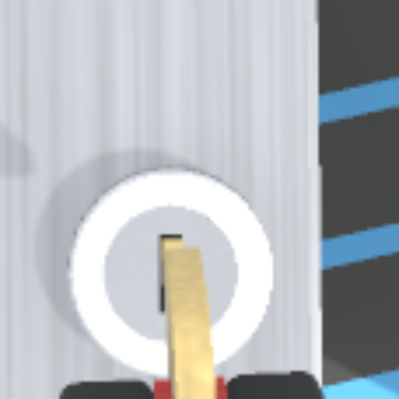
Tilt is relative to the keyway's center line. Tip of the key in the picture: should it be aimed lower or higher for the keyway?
lower

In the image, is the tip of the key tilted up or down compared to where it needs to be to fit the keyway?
up

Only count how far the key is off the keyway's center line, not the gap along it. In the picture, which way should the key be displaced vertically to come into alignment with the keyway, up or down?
Down

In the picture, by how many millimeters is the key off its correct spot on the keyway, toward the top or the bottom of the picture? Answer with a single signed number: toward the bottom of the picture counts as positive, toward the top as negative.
-3 mm
